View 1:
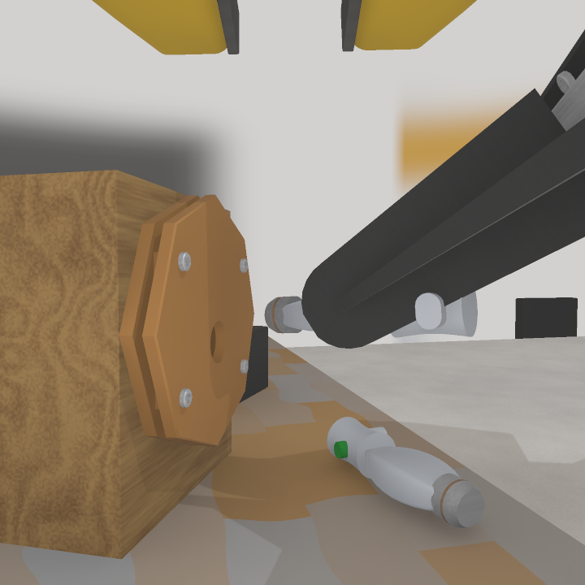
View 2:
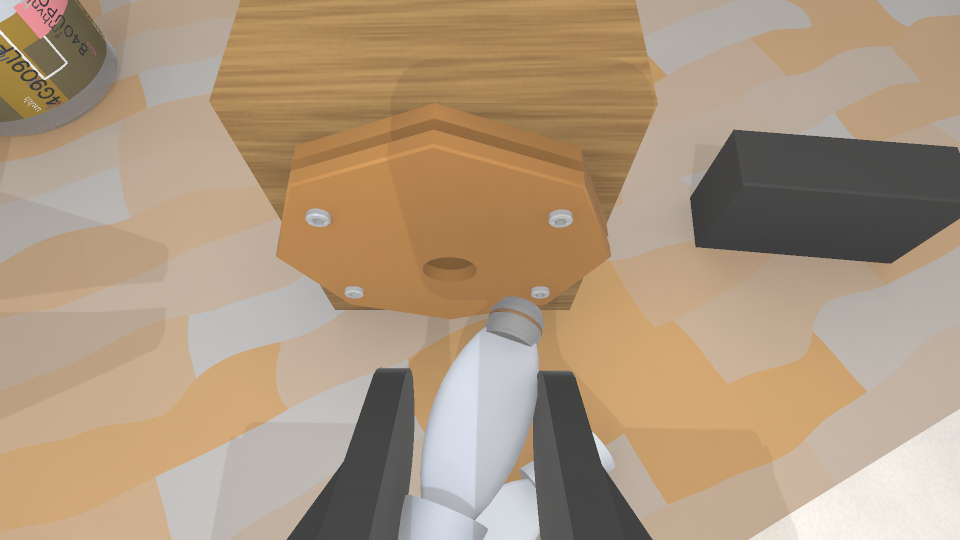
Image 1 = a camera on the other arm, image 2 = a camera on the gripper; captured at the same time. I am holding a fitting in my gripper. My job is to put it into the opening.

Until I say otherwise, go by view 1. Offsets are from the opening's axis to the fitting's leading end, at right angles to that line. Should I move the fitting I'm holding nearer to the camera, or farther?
I should move it nearer.

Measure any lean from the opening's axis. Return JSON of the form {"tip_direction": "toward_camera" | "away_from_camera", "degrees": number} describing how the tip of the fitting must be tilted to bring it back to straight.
{"tip_direction": "toward_camera", "degrees": 21}

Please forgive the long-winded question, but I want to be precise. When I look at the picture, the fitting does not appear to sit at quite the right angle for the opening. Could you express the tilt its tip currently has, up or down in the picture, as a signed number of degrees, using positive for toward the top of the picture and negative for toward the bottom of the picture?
-2°

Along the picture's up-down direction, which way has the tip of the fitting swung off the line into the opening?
Downward

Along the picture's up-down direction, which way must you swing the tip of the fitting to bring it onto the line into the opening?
Upward

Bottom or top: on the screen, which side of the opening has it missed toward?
top

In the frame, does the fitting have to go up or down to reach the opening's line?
It has to go down in the frame.
